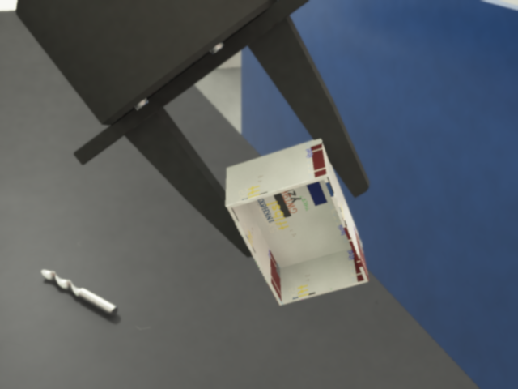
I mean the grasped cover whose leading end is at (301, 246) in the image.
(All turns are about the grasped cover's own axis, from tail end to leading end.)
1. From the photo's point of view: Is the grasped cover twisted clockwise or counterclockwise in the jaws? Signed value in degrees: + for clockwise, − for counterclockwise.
17
